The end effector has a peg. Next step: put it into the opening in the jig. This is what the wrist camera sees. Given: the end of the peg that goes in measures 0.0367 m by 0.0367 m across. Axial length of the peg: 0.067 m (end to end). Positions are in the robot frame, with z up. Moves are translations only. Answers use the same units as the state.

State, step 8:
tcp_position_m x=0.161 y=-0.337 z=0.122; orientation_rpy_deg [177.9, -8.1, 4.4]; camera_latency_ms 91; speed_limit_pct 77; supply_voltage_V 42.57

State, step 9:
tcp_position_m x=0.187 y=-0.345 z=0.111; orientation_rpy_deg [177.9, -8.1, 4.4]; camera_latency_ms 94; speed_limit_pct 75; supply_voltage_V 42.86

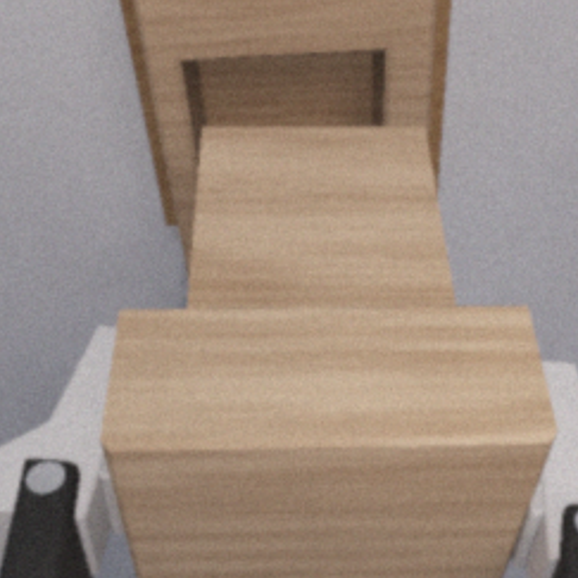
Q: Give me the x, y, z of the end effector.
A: x=0.187 y=-0.345 z=0.111

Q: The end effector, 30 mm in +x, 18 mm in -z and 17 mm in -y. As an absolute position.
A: x=0.217 y=-0.362 z=0.093
